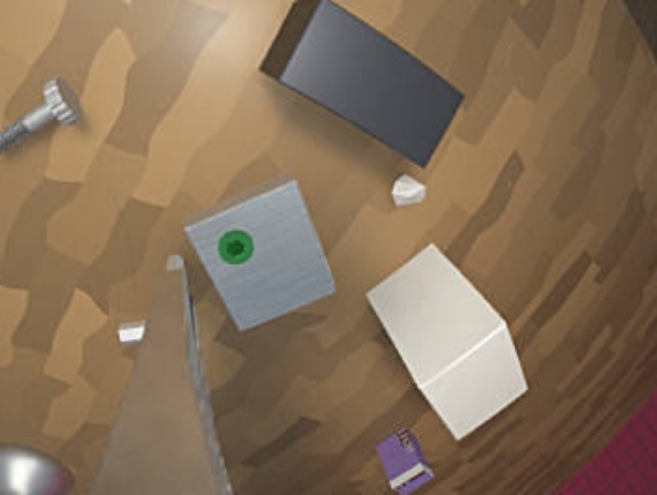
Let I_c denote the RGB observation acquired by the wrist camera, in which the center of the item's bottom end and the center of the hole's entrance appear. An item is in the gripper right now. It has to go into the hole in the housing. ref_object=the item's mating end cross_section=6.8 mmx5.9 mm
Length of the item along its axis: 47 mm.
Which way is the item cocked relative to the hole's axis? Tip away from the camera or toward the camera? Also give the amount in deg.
Can't tell exactly from this view: probably between 20.0° toward and 16.0° away. A closer look or another angle would help.
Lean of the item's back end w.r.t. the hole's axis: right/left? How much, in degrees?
Unclear from this view: probably between 23.0° left and 8.0° right. A closer look or another angle would help.
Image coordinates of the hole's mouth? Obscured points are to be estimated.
(236, 249)
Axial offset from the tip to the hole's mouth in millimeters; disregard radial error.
7 mm
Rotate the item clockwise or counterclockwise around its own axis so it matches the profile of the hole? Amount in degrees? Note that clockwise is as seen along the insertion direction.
Unclear from this view: somewhere between 6.0° clockwise and 25.0° counterclockwise. I'd look again from closer, or from another side.
